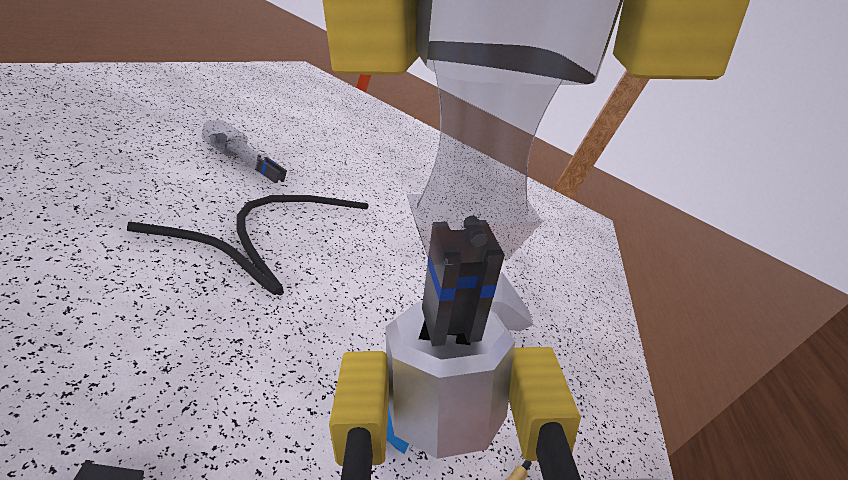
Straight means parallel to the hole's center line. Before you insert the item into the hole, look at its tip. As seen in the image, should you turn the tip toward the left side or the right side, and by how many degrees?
The right side, 6 degrees

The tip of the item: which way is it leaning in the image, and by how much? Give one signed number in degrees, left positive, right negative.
6°

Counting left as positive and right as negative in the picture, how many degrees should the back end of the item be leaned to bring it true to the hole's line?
6°

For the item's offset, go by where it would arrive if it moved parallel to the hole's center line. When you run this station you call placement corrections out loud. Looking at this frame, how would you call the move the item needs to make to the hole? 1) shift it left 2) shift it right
1

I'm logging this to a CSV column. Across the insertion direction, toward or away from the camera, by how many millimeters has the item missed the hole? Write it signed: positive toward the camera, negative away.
1.6

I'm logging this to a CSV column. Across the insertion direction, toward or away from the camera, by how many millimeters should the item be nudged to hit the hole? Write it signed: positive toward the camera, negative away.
-1.6

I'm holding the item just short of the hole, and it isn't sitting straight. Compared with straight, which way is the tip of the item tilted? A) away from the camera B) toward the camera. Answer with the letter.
A

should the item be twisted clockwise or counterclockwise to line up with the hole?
clockwise

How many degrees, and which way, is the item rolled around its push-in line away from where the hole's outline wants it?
23° counterclockwise.
